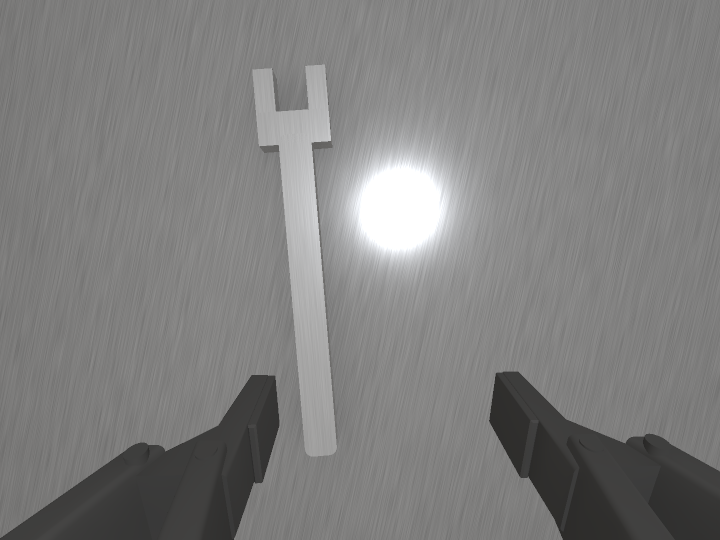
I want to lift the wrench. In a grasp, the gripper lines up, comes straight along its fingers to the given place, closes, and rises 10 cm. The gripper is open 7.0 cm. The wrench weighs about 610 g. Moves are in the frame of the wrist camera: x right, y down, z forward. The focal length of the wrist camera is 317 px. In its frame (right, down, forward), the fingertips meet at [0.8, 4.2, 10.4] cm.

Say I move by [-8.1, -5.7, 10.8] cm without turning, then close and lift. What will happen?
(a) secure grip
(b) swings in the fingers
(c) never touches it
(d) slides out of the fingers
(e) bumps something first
e

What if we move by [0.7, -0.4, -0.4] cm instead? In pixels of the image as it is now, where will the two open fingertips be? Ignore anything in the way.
[295, 392] and [518, 389]

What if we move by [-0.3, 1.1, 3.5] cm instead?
[291, 391] and [452, 389]
